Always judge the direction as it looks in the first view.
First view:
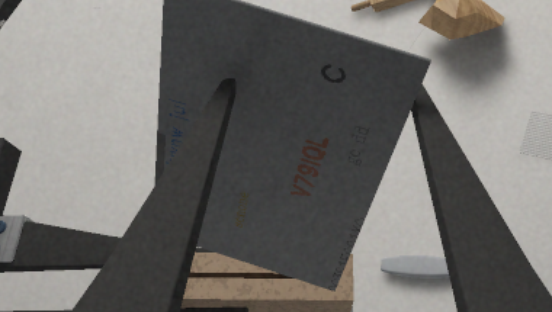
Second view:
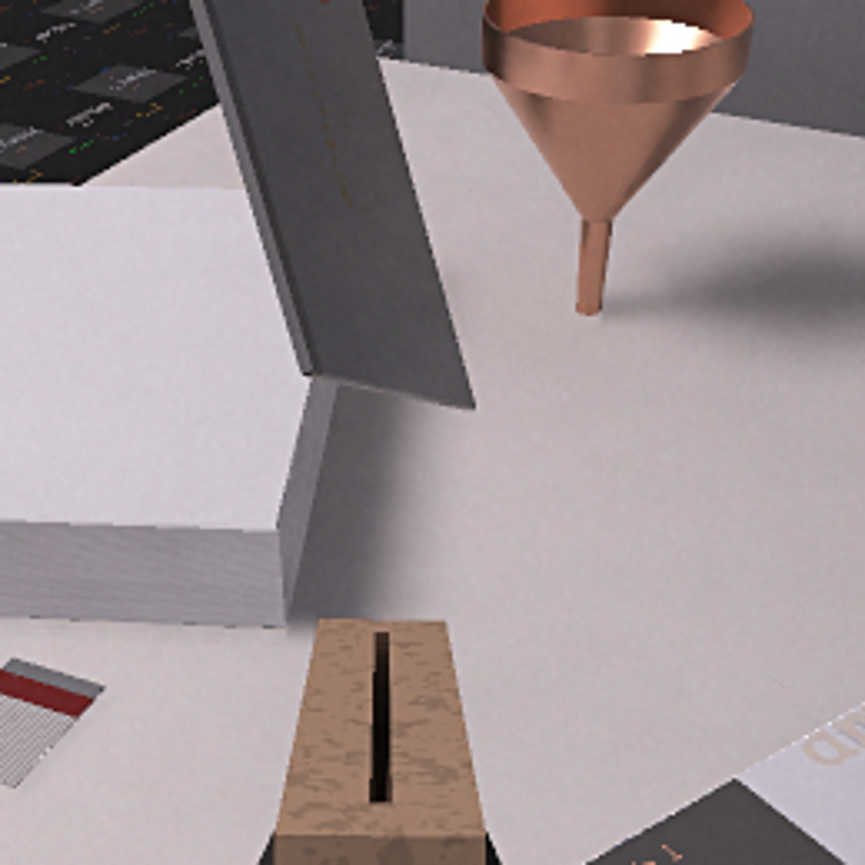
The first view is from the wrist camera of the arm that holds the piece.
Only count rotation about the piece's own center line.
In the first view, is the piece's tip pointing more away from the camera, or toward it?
away

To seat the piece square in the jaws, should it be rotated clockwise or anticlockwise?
anticlockwise

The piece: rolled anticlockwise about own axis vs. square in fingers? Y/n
no
